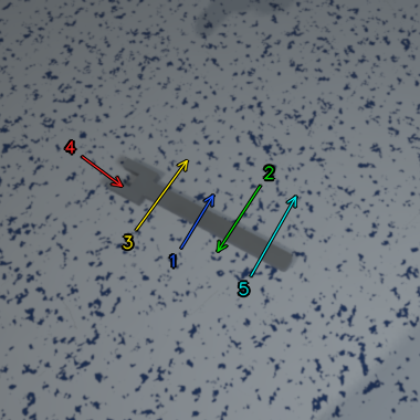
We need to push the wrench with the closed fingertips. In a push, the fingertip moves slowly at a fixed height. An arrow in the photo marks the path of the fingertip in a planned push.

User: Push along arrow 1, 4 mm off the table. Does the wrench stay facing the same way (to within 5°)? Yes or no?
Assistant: No
